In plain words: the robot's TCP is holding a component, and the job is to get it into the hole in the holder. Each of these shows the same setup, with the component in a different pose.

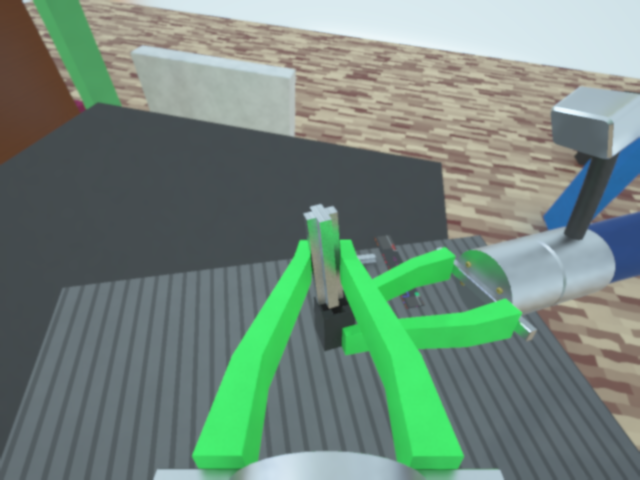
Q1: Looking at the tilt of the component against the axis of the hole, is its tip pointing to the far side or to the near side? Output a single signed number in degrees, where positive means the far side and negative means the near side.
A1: +3.5
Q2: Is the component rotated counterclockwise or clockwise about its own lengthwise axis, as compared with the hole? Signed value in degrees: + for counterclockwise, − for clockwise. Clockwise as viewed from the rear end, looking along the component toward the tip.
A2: -0.2
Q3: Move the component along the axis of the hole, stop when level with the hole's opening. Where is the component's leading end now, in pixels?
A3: (329, 304)
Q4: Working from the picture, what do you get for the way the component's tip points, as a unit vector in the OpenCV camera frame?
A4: [0.09, 0.79, 0.61]

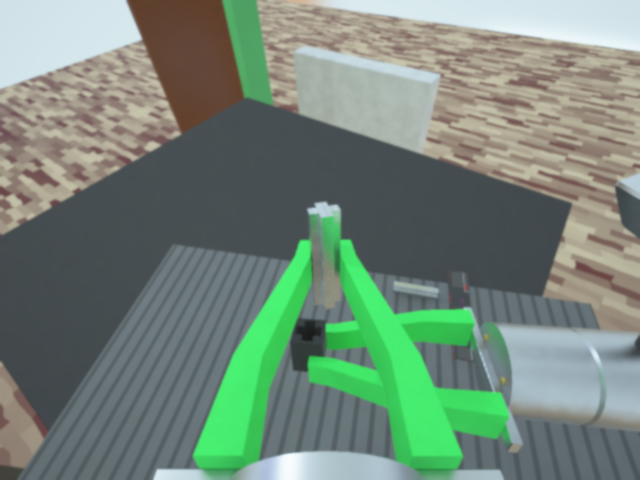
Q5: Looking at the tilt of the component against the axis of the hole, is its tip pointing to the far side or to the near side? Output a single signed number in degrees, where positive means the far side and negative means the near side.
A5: -0.4
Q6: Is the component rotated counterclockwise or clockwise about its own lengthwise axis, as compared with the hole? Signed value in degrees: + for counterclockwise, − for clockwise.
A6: +19.4
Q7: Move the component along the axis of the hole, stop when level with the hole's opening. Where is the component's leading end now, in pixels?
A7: (327, 327)
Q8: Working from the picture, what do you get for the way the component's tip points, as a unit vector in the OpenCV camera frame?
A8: [0.04, 0.83, 0.55]

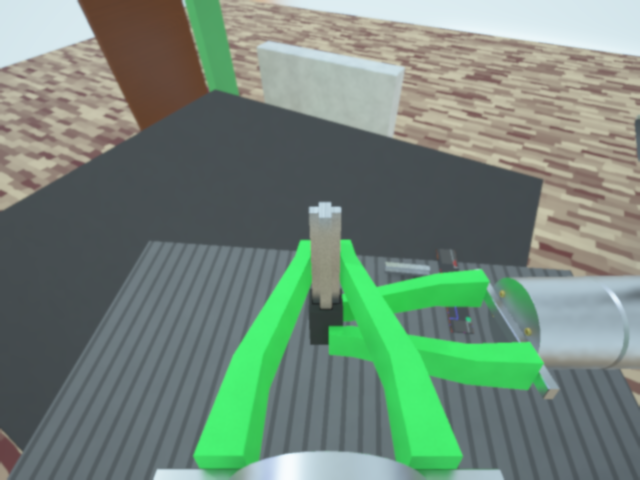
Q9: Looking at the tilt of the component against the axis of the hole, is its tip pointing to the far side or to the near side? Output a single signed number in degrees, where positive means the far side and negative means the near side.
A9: 0.0
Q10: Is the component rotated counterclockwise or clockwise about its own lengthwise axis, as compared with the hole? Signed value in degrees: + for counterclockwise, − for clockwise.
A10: 0.0
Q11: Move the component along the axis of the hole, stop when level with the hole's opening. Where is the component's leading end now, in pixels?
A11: (325, 299)
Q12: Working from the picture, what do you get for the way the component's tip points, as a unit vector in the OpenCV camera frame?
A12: [0.02, 0.83, 0.56]

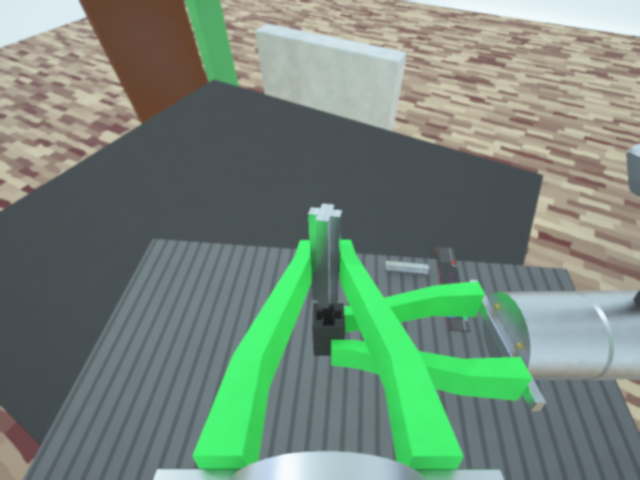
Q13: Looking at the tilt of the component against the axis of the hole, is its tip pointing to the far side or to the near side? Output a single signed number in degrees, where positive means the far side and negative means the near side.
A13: 0.0
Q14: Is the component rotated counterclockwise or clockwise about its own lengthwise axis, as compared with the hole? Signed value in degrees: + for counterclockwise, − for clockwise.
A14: -11.8
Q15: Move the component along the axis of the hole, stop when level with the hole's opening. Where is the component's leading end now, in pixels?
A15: (326, 314)
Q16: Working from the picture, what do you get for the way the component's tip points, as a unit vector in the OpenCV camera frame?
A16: [0.02, 0.80, 0.60]

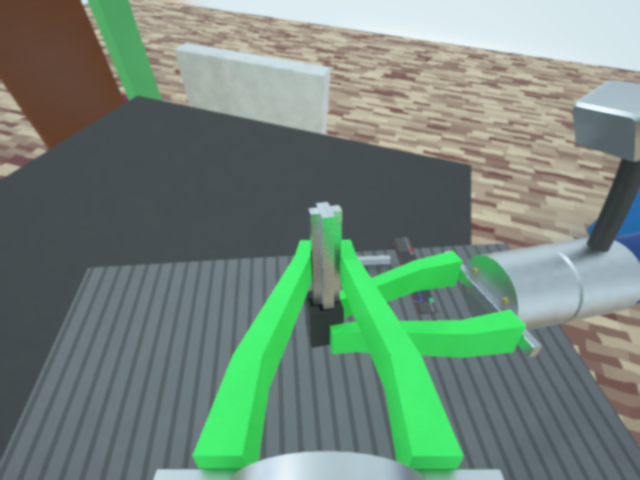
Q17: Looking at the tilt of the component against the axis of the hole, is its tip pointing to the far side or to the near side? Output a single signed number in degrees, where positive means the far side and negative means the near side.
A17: 0.0
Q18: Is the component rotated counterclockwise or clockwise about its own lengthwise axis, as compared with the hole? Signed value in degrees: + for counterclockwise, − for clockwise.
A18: -0.1
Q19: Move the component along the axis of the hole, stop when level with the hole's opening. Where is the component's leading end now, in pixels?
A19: (325, 299)
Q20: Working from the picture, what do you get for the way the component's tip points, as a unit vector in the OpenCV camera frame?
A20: [0.02, 0.83, 0.56]

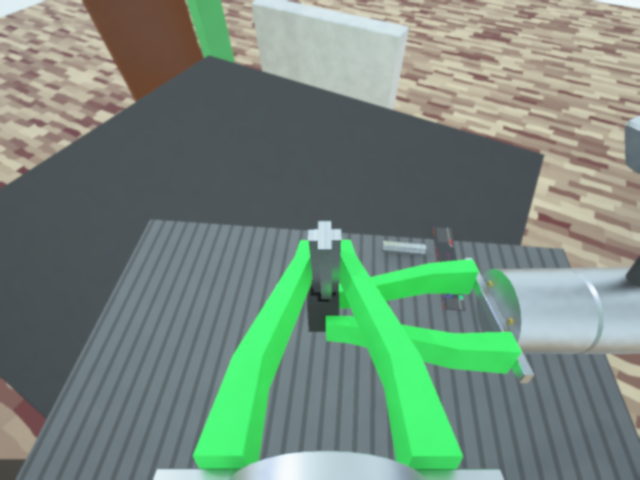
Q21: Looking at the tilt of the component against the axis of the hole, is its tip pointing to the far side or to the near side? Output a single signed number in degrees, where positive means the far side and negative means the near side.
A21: +18.4
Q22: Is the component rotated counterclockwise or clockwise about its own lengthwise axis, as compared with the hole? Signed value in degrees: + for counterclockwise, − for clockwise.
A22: 0.0
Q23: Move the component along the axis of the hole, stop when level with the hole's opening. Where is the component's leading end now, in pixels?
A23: (326, 290)
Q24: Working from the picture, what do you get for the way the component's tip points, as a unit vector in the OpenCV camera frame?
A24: [0.03, 0.52, 0.85]

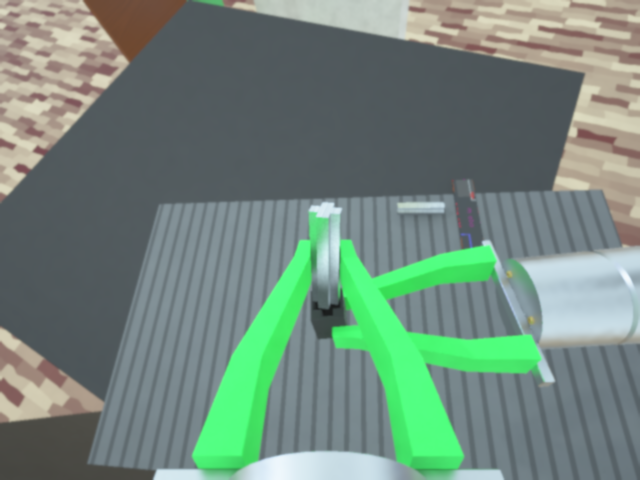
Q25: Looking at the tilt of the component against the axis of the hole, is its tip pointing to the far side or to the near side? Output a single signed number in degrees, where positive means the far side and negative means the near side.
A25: -15.2
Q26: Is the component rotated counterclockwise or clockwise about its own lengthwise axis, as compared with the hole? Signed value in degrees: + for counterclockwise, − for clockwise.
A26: -12.1
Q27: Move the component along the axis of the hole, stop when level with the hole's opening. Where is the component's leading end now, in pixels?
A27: (327, 303)
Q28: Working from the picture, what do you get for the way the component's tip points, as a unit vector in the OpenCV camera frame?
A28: [0.02, 0.83, 0.56]

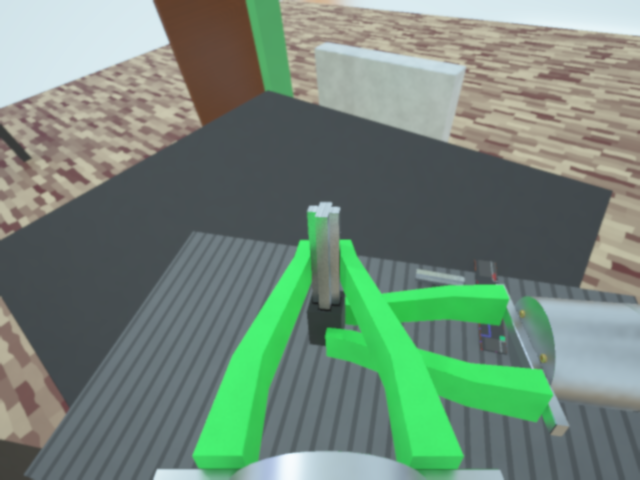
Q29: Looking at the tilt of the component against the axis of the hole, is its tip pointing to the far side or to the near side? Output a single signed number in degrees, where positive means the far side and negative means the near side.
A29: -0.1
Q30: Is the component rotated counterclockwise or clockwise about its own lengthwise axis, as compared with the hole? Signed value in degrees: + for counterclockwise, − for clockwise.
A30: 0.0
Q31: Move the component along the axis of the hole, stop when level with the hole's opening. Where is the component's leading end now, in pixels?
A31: (326, 300)
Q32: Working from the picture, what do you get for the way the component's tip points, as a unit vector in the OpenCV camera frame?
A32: [0.03, 0.83, 0.55]
